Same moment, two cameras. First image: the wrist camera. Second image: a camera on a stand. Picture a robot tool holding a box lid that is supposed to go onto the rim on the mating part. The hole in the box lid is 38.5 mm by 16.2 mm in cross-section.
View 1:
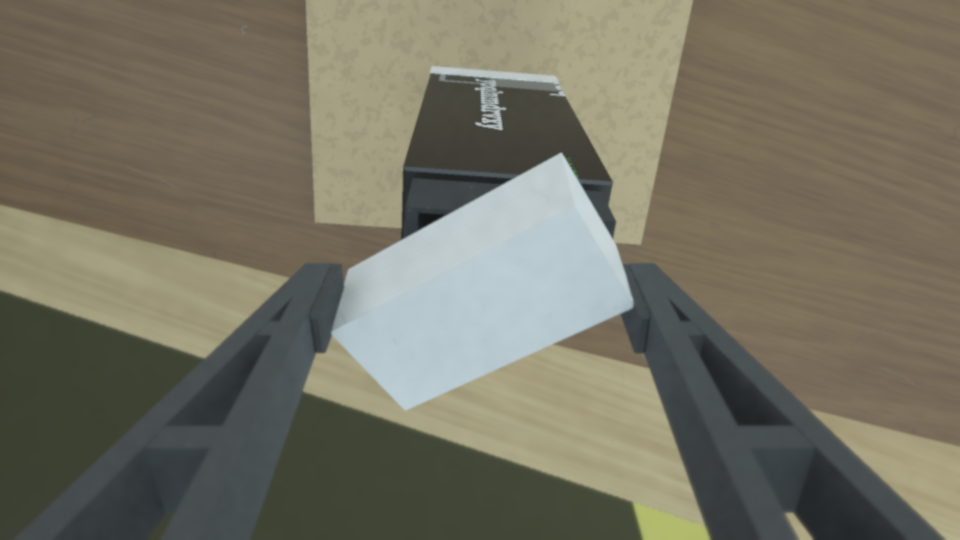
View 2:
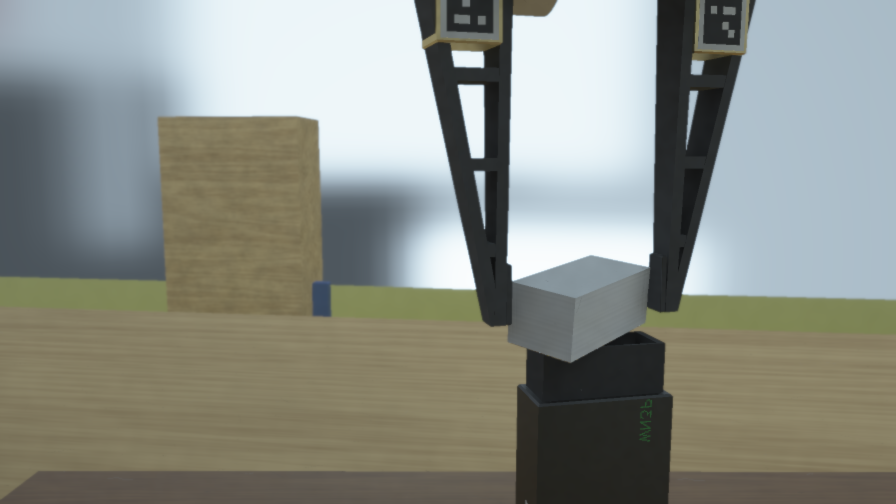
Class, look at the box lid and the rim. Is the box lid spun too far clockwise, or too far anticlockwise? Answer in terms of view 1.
anticlockwise
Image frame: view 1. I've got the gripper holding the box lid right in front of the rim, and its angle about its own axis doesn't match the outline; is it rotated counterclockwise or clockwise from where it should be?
It's rotated 36° counterclockwise from where it should be.
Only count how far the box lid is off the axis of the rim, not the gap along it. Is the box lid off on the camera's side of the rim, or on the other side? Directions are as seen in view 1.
the camera's side
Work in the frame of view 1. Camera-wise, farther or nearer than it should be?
Nearer
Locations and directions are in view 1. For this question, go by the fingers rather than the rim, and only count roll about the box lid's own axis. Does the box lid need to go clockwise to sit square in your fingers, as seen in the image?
Yes
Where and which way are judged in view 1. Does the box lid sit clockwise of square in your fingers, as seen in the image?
No
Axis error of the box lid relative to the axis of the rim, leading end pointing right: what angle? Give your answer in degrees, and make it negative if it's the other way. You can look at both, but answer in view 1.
1
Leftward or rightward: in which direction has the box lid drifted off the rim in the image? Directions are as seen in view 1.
Leftward
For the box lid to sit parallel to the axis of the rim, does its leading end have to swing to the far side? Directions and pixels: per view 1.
yes
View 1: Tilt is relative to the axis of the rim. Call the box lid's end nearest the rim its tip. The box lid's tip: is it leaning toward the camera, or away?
toward
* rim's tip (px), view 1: (507, 251)
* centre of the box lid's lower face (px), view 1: (480, 256)
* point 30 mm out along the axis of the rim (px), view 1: (517, 347)
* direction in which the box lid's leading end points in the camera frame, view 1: [0.00, -0.56, 0.83]
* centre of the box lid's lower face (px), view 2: (579, 332)
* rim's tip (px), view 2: (595, 340)
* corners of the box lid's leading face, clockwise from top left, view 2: (507, 342), (586, 307), (645, 323), (570, 363)
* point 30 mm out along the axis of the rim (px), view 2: (598, 237)
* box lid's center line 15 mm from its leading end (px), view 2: (583, 282)
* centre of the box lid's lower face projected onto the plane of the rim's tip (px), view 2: (579, 341)
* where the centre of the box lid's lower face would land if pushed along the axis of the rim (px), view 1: (480, 250)
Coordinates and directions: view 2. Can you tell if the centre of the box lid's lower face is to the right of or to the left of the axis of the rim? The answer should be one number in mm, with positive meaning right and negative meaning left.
-4.5
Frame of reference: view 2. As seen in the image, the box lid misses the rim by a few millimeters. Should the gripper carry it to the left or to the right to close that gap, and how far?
To the right, 4.5 mm
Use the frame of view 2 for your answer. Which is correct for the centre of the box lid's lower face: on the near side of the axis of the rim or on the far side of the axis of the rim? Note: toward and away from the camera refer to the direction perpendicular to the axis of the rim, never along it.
near side
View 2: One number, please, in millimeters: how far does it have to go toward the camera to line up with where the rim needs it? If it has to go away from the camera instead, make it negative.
-2.1 mm
